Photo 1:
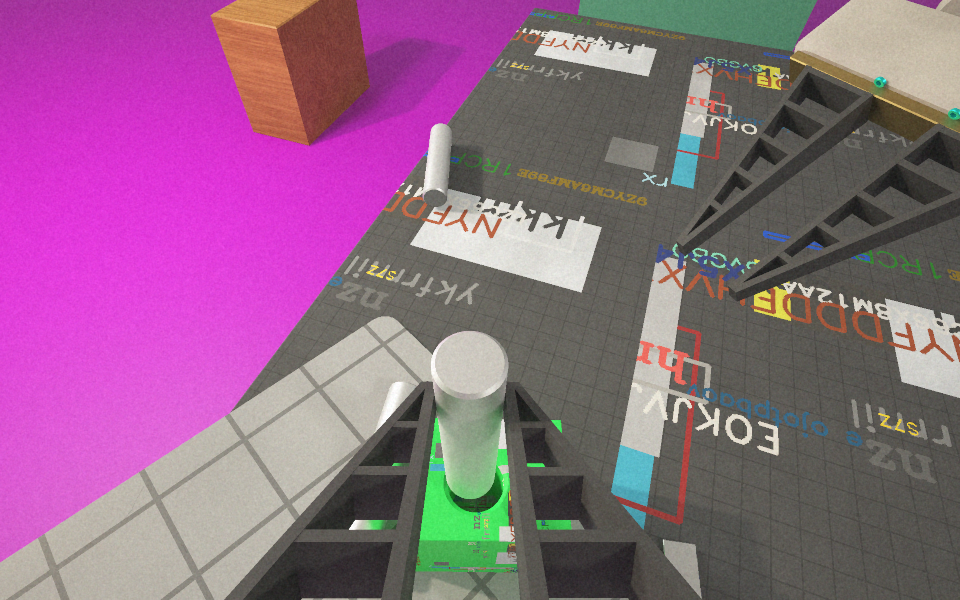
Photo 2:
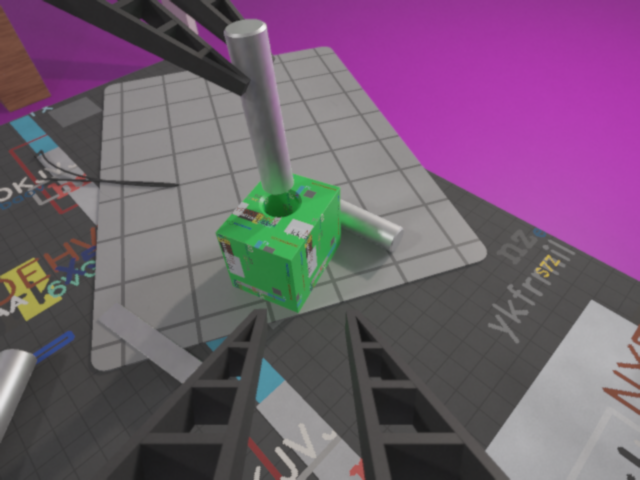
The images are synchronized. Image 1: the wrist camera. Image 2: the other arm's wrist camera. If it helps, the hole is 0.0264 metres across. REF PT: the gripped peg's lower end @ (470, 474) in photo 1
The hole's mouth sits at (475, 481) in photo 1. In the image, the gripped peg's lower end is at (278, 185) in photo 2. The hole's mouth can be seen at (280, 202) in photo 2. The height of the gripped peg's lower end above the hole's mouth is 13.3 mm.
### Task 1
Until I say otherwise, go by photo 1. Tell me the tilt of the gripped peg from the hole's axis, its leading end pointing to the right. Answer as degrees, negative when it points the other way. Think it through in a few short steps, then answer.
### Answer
Leading end at (470, 474)
50 mm back along its center line: (470, 432)
If it were straight, that would be at (470, 424)
The difference has a component of 0.5 px to the left
At about 2.74 px/mm, that's 0.5 / 2.74 = 0.2 mm
Its top leans asin(0.2 / 50) = 0° that way
Final answer: 0
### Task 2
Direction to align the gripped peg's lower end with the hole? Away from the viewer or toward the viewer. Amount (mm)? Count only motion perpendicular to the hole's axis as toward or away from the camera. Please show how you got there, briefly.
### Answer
Photo 1: leading end at (470, 474), hole at (475, 481)
Photo 2: leading end at (278, 185), hole at (280, 202)
Let g be the gap along the axis, d the offset away from photo 1's camera, and s the offset to the right in photo 1
s ≈ -2.5 mm
In photo 1 it looks 3.0 mm out along the axis: 0.33 g + 0.94 d + 0.01 s = 3.0
In photo 2 it looks 11.8 mm out along the axis: 0.73 g - 0.39 d - 0.55 s = 11.8
Solving: g = 13.5 mm, d = -1.5 mm
Final answer: 1.5 mm away
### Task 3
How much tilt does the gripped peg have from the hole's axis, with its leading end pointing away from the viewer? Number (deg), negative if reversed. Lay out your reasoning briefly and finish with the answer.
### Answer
If it were straight, the gripped peg would be seen about 20° from end-on
It's seen about 17° from end-on
Its top leans 20 - 17 = 3° toward the viewer, so its leading end points away from the viewer
Final answer: 3
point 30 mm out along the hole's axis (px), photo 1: (476, 456)
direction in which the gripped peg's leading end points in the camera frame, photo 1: [-0.02, 0.58, 0.81]
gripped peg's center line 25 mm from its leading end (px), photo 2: (271, 154)
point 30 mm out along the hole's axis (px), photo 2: (275, 168)
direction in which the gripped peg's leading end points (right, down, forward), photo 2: [0.09, 0.68, 0.72]
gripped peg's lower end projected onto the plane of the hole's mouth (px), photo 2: (280, 199)
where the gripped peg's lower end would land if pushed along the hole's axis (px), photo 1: (470, 484)
